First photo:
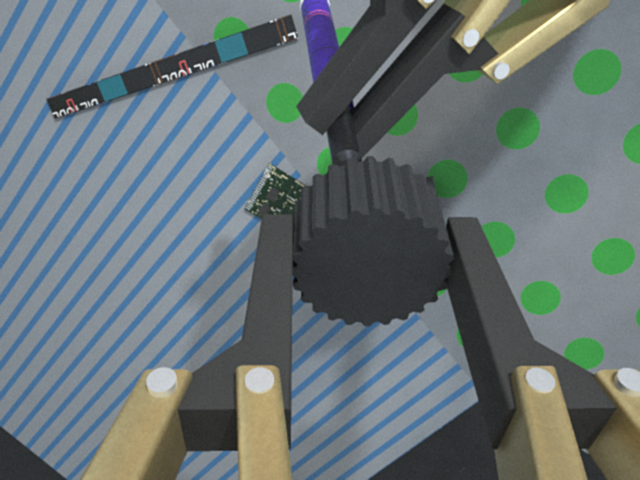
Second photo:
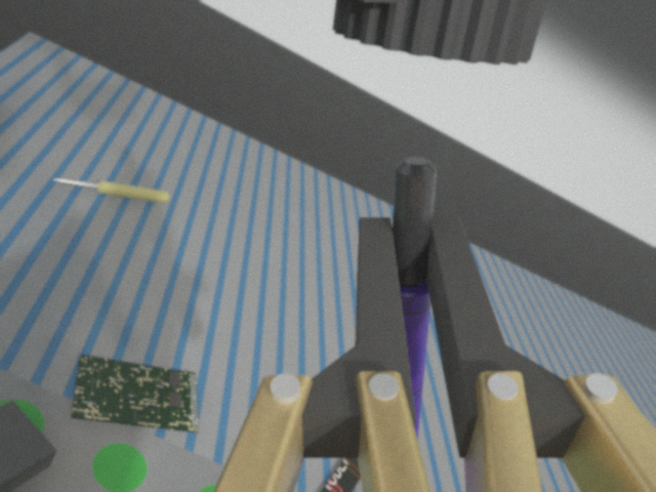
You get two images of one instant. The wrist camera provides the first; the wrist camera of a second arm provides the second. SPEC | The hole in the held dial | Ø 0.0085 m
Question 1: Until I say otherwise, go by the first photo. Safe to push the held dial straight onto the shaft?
No. Swing the held dial's tail end 4.1° right and 5.8° to the far side, pivoting on its leading end. Move the held dial 2 mm left and 2 mm to the far side. Then guide it straight on.

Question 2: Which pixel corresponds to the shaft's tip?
(347, 166)

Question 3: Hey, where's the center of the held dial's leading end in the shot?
(366, 218)

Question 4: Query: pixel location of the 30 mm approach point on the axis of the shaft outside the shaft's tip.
(364, 246)

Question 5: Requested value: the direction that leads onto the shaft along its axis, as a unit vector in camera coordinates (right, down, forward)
[-0.09, -0.71, 0.69]

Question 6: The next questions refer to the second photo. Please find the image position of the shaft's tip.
(416, 160)

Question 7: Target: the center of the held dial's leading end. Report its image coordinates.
(429, 42)

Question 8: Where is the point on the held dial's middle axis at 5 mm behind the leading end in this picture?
(435, 12)

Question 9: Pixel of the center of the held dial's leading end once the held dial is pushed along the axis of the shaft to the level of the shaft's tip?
(420, 164)

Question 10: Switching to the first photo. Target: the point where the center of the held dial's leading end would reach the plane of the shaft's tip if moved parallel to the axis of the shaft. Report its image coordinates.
(353, 159)

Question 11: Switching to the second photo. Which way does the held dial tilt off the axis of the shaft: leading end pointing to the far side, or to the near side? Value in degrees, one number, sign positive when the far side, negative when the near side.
-1.2

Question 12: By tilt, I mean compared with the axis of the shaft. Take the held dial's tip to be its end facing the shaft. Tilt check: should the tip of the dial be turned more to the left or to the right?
right
